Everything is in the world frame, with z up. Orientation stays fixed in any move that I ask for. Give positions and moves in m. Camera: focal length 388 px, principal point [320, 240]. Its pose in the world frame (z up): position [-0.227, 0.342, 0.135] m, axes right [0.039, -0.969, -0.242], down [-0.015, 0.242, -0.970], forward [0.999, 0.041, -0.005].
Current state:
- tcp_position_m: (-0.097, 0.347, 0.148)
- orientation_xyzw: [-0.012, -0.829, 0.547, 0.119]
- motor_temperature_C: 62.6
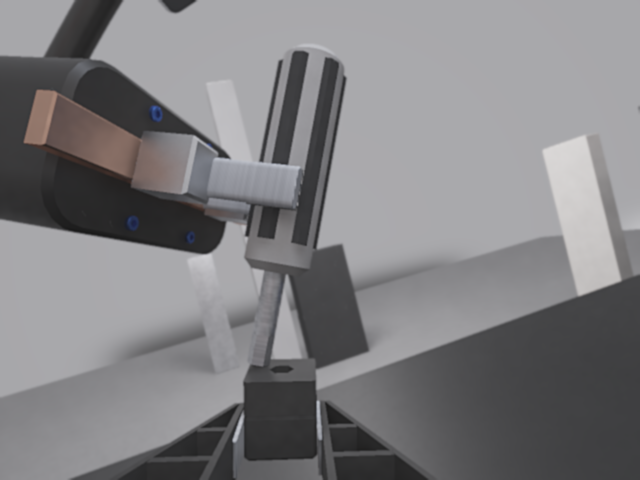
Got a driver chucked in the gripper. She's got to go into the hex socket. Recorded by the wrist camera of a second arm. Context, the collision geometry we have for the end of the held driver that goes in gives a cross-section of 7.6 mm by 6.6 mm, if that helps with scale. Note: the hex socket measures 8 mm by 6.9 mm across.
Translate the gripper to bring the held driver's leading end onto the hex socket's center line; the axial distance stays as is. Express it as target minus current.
(-0.002, -0.008, -0.002)
